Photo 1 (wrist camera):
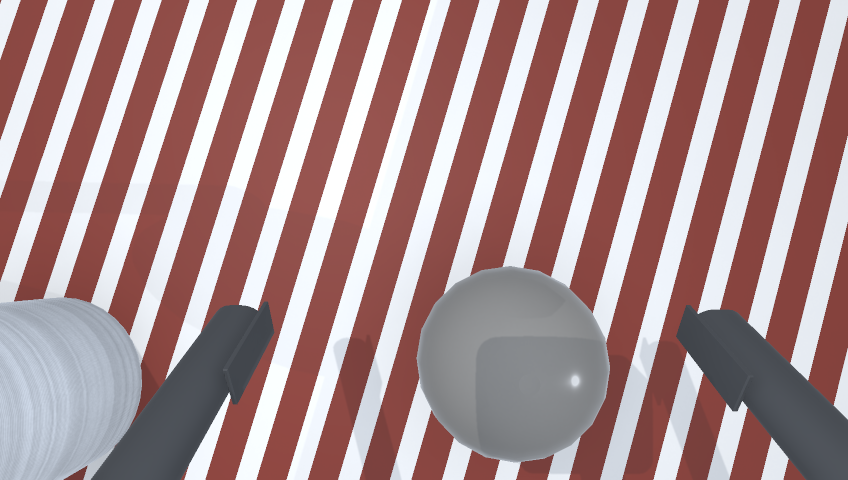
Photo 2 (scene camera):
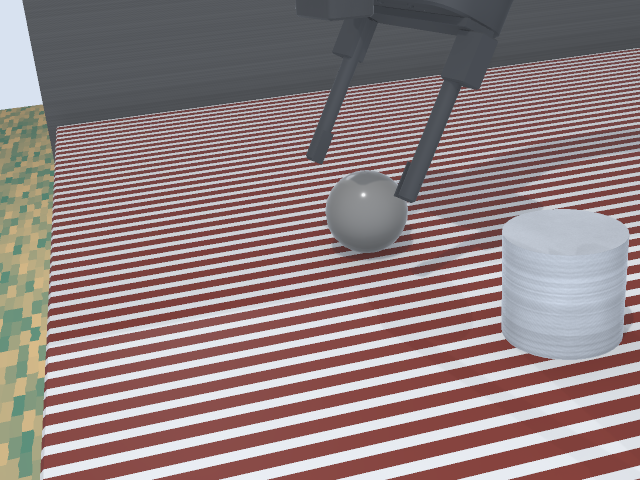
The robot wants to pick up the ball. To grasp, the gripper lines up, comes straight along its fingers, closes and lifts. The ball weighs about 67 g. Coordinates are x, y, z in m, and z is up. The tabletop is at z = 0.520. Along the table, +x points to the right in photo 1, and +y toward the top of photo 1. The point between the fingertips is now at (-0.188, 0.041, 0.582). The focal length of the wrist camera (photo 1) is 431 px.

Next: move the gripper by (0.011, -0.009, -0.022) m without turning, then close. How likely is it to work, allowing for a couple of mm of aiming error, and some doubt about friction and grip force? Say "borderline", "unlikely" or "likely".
borderline

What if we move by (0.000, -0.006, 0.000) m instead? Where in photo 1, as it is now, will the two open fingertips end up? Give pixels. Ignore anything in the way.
(271, 340) and (681, 344)

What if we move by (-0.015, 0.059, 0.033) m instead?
(130, 21) and (688, 17)

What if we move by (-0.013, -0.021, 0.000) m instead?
(220, 399) and (630, 405)

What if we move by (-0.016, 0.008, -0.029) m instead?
(256, 280) and (575, 282)

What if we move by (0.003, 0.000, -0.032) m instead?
(316, 304) and (632, 307)

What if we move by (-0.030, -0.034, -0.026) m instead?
(206, 414) and (537, 419)

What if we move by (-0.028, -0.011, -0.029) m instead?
(219, 338) and (541, 341)
